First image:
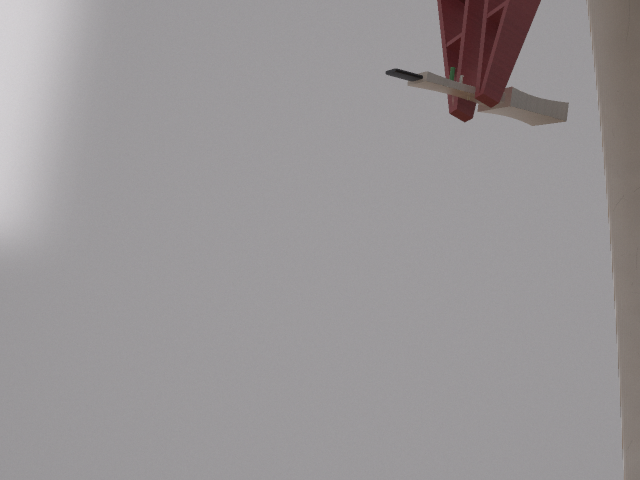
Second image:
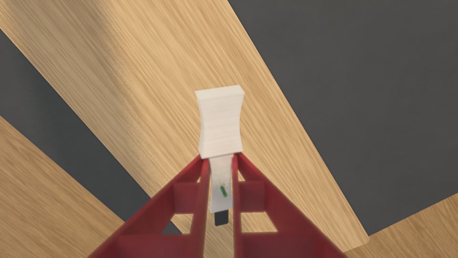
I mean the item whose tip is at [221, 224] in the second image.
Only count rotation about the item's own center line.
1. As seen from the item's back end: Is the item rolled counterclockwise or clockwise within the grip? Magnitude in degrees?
counterclockwise, 17°
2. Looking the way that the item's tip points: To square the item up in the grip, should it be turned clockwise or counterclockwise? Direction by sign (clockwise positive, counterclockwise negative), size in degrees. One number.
17
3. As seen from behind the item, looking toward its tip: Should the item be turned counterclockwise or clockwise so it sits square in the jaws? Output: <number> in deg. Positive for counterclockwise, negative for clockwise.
-17
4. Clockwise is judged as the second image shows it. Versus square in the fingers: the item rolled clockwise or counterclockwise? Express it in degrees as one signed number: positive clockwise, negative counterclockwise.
-17
